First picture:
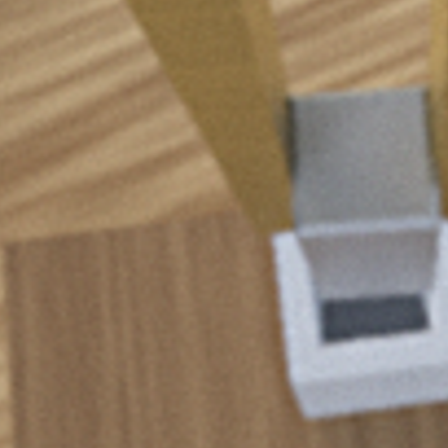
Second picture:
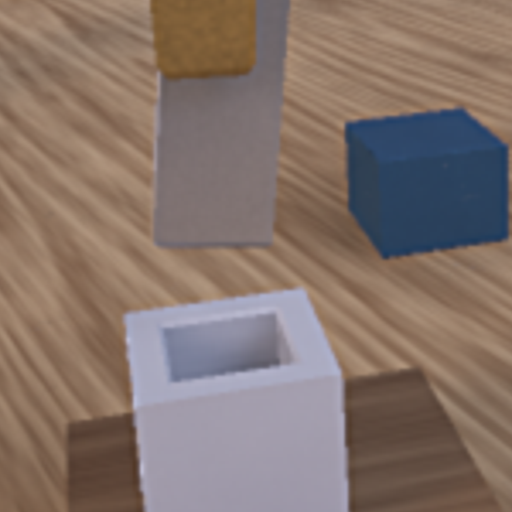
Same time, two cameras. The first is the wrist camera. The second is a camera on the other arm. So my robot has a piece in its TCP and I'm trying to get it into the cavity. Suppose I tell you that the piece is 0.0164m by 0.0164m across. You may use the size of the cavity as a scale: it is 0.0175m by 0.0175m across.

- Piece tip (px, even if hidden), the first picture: [374, 241]
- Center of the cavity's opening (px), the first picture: [370, 284]
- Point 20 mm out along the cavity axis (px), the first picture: [365, 245]
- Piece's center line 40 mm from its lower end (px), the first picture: [365, 177]
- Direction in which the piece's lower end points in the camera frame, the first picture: [0.00, 0.15, 0.99]
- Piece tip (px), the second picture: [209, 227]
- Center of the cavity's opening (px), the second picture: [227, 342]
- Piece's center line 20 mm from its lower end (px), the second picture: [217, 94]
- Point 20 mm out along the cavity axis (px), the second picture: [217, 215]
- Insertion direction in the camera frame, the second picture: [0.04, 0.96, 0.27]
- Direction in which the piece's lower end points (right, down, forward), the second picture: [-0.09, 0.96, 0.25]
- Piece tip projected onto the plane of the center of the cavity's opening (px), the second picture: [218, 338]
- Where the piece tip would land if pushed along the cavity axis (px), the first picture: [378, 277]

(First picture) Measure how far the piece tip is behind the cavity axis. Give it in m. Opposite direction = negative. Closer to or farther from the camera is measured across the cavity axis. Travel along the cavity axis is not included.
0.0011

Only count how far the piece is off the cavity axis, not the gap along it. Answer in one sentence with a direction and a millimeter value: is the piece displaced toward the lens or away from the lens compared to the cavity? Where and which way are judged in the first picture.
It is displaced 1.1 mm away from the lens.

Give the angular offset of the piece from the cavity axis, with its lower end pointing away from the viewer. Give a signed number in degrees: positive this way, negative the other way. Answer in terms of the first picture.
7.3

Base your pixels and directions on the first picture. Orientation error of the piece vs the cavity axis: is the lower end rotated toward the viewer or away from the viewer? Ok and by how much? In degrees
Away, 7.3°

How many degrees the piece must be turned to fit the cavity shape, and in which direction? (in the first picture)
3.7° counterclockwise

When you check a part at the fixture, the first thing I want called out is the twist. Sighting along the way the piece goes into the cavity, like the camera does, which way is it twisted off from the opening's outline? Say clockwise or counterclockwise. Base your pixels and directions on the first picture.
clockwise

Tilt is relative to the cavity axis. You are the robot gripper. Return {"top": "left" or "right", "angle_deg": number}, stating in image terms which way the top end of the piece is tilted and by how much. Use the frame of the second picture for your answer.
{"top": "right", "angle_deg": 7.3}

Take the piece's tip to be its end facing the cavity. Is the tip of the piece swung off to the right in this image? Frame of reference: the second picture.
No.
